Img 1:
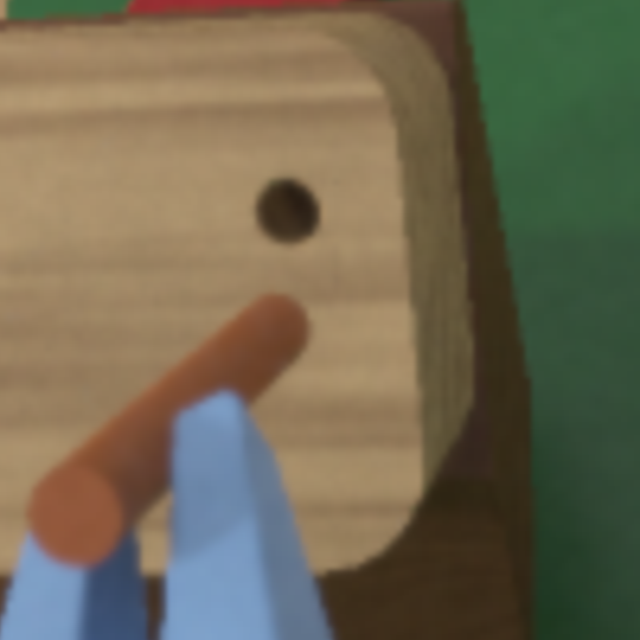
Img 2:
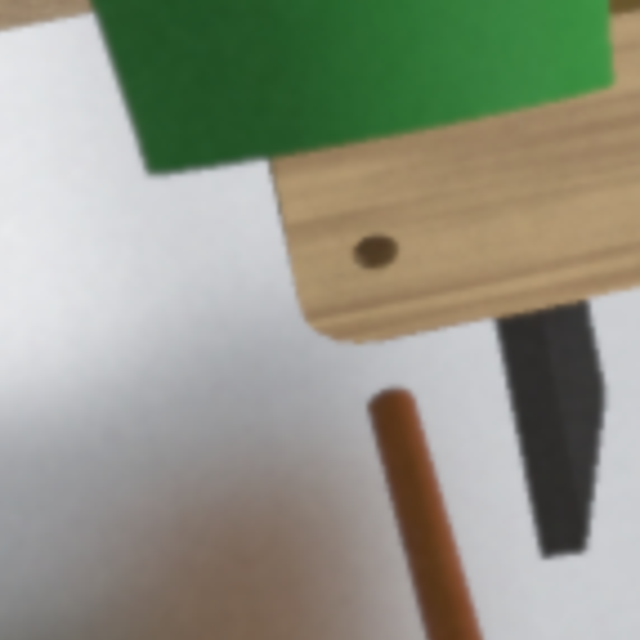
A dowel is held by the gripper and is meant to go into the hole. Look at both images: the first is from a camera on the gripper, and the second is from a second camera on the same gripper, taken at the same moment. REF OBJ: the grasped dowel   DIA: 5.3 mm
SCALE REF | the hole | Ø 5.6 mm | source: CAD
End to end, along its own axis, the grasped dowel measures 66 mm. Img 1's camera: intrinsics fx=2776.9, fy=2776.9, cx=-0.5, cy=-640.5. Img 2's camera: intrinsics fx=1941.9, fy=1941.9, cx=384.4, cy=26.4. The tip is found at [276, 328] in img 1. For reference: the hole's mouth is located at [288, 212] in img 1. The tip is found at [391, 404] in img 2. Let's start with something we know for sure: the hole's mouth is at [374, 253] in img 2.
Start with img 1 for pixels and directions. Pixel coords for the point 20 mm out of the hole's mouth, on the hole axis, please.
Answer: [250, 236]

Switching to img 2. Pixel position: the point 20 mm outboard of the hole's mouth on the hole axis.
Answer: [407, 378]

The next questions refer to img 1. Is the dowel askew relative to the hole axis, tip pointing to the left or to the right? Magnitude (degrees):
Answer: 0°

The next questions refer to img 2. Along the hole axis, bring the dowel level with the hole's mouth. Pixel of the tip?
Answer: [344, 222]

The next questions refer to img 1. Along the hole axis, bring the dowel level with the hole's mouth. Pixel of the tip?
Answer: [328, 284]

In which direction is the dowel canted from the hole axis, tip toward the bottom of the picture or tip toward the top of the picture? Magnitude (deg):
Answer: 1° up

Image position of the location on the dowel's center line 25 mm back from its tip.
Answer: [215, 384]

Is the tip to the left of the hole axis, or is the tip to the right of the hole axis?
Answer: Right

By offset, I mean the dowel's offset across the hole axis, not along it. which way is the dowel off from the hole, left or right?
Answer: right

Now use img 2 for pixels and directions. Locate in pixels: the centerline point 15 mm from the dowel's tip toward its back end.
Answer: [421, 515]

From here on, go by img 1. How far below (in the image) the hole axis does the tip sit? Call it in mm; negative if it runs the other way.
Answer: 5.9
